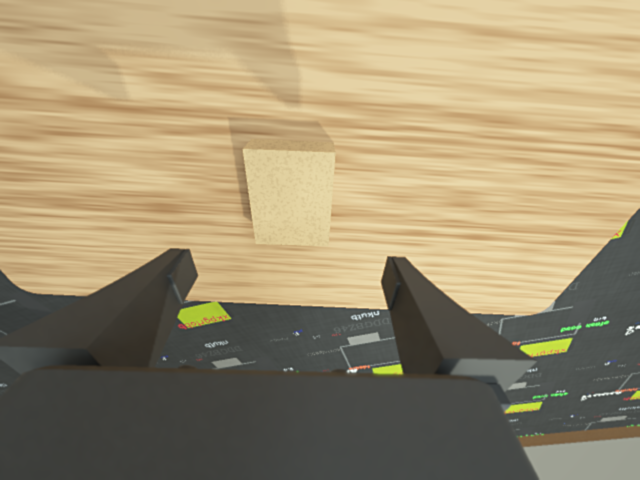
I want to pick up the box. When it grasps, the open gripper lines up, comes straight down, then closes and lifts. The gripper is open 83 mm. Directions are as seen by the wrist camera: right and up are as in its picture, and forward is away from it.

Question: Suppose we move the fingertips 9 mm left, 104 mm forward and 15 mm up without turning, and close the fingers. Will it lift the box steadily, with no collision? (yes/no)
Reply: yes

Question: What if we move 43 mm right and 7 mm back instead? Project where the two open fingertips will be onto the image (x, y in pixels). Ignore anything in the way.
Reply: (290, 264) and (491, 271)

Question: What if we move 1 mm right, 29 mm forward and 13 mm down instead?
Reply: (223, 282) and (372, 287)

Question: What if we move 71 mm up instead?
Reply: (194, 100) and (383, 109)

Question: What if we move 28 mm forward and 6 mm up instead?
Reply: (220, 246) and (370, 251)
